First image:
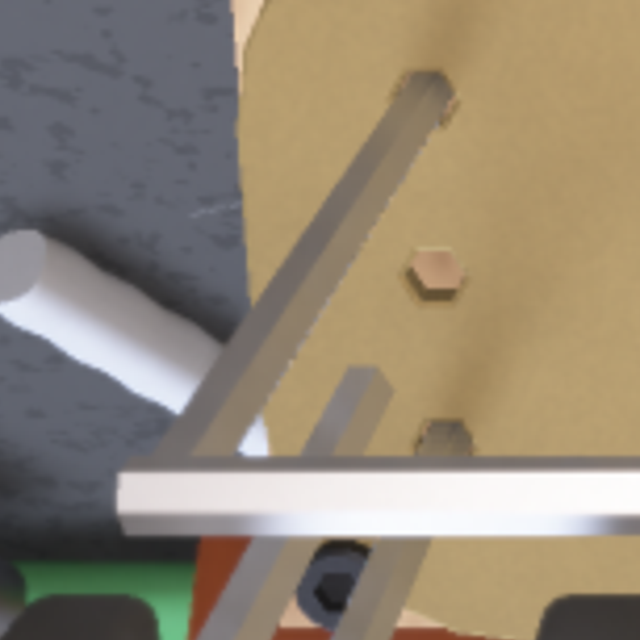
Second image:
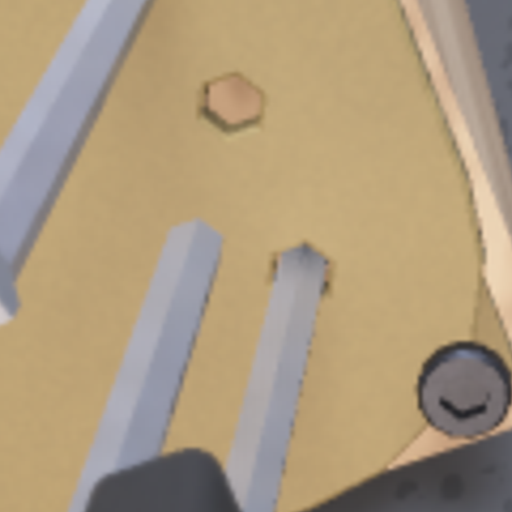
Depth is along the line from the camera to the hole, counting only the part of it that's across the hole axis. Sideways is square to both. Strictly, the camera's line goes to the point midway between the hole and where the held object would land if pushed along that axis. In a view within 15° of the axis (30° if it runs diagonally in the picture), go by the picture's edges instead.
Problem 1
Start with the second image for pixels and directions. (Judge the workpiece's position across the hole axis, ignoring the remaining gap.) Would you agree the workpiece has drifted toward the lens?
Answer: No

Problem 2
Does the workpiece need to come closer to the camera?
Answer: Yes.

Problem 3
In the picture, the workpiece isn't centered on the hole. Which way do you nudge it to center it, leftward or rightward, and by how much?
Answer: Leftward, 0.8 mm

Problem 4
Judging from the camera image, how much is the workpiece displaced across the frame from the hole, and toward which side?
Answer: 0.8 mm toward the right
